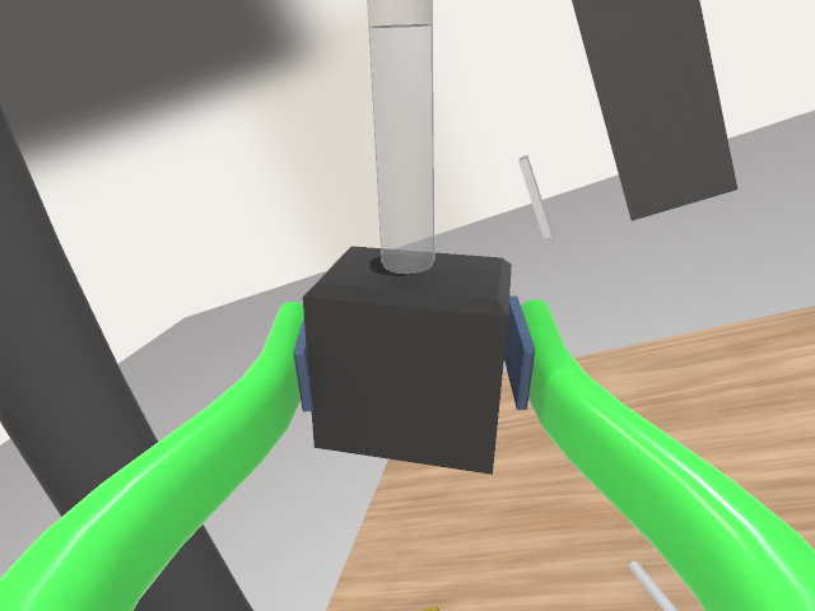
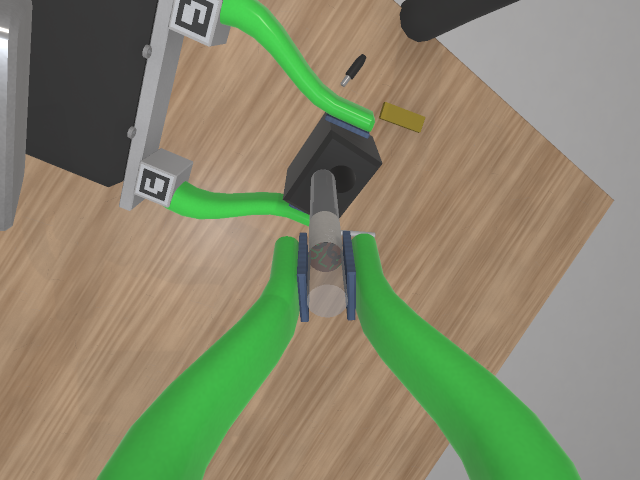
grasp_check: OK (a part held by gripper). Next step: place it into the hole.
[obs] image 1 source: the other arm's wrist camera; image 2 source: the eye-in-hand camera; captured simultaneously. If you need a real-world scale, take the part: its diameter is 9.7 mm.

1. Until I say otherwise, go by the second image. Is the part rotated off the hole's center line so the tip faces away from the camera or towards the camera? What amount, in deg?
Away, 3°

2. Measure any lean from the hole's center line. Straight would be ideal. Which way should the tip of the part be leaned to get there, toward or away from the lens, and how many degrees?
Toward the lens, 3°

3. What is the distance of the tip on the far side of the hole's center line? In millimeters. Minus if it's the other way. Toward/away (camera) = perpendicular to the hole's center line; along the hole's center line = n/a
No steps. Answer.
-1.6
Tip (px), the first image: (408, 264)
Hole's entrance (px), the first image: (398, 264)
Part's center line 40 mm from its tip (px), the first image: (400, 17)
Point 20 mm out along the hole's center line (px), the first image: (399, 161)
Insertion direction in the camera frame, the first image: [-0.01, 0.91, 0.41]
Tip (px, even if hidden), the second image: (323, 180)
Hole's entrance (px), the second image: (340, 179)
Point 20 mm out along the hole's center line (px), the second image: (343, 201)
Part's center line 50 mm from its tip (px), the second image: (325, 242)
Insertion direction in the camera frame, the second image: [-0.01, -0.52, 0.85]
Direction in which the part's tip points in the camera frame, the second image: [-0.01, -0.48, 0.88]
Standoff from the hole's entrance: 2.7 mm
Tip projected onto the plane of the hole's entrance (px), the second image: (322, 177)
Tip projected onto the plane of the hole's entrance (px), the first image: (408, 278)
